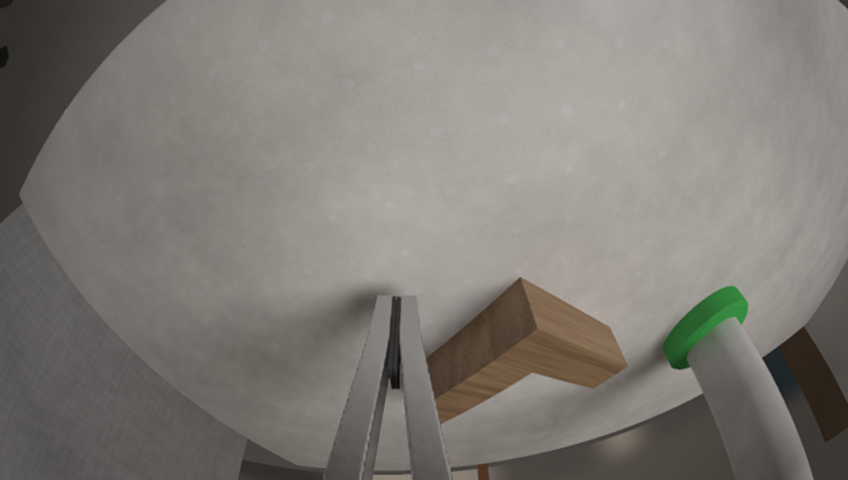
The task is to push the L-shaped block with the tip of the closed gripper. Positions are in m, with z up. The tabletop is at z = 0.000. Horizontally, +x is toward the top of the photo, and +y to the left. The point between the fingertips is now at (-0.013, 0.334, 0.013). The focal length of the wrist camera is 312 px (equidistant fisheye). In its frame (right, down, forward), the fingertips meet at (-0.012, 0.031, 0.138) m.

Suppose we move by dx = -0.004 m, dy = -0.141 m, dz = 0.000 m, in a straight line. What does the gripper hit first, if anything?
The L-shaped block
